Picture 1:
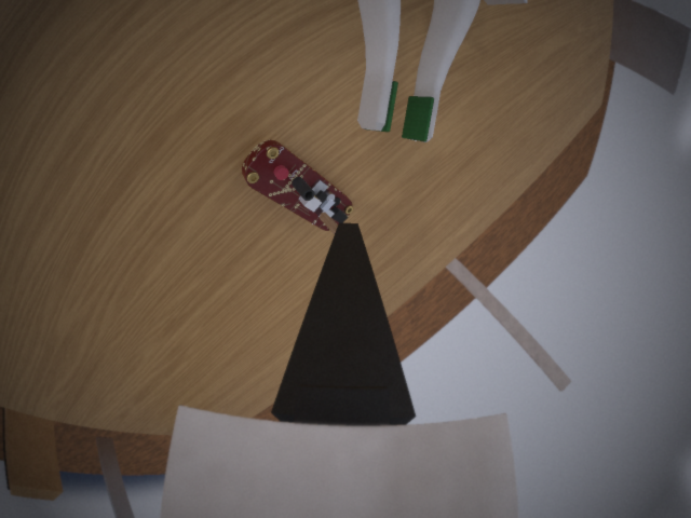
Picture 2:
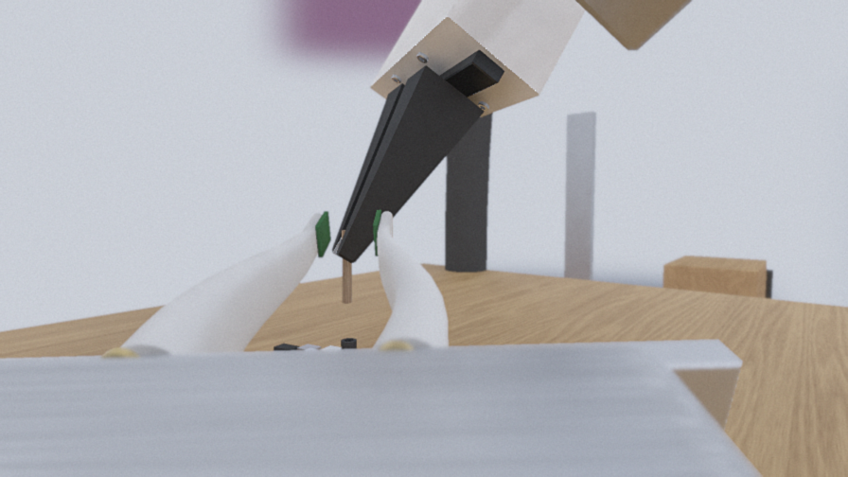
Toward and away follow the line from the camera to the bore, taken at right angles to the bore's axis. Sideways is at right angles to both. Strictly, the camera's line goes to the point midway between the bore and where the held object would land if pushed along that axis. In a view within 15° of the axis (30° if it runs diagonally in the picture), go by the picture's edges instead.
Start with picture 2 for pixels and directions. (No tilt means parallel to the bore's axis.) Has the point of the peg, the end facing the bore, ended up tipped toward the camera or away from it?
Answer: Away from it

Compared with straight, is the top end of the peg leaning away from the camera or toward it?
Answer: Toward

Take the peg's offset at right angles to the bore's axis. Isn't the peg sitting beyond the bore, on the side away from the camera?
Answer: Yes

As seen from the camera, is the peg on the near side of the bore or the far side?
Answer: far

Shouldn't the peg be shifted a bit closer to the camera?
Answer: Yes
